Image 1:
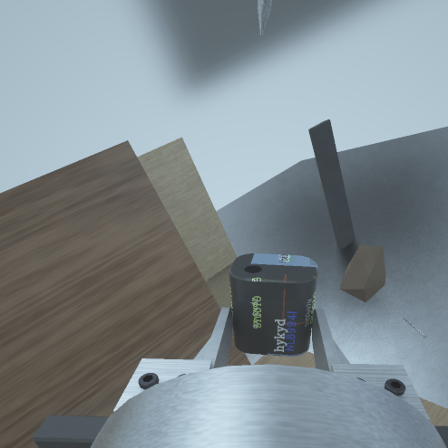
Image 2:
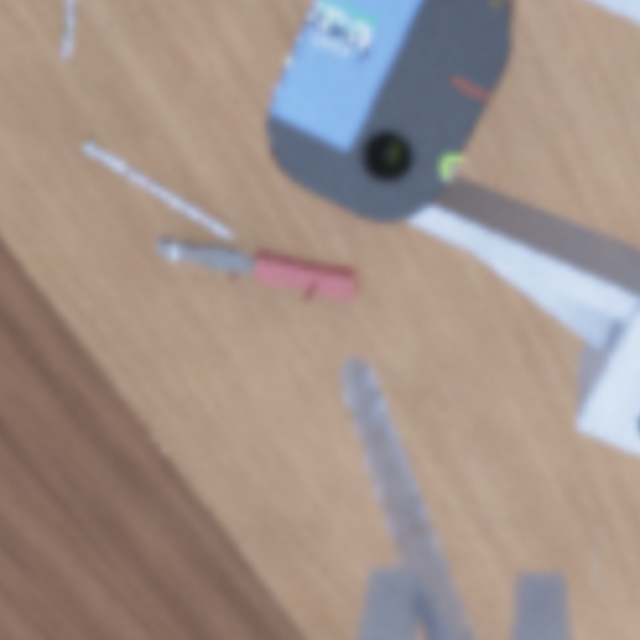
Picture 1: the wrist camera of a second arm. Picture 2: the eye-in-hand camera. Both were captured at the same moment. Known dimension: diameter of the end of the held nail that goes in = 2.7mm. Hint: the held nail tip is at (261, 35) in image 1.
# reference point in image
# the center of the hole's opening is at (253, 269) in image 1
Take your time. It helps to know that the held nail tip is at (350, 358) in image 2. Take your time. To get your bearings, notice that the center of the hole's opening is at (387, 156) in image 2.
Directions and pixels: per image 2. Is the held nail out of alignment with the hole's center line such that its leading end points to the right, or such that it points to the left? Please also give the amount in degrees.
11 degrees left
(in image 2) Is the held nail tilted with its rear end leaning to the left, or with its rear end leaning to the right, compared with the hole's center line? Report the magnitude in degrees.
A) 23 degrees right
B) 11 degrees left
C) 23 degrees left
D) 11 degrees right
D
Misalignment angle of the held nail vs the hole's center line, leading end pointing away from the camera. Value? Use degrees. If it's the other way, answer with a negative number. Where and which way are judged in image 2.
8
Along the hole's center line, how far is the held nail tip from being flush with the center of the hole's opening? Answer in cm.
5.4 cm
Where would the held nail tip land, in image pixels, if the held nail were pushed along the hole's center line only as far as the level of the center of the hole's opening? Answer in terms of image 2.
(397, 133)
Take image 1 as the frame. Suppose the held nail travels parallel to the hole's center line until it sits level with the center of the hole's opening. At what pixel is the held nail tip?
(262, 269)
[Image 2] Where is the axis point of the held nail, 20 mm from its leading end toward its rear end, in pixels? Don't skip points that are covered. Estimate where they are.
(385, 458)
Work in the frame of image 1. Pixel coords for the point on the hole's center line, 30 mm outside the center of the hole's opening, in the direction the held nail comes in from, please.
(250, 162)
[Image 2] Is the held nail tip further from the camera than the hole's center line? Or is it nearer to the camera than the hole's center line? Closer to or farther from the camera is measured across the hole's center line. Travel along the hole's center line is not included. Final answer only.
Nearer
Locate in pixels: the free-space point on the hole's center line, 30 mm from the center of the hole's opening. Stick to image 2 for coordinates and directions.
(362, 269)
